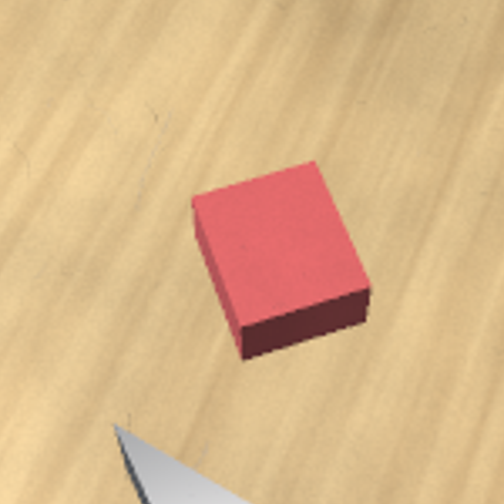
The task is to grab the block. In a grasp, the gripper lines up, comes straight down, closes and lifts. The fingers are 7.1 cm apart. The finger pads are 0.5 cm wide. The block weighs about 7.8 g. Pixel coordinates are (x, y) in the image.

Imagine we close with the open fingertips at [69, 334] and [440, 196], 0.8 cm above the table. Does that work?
Yes.
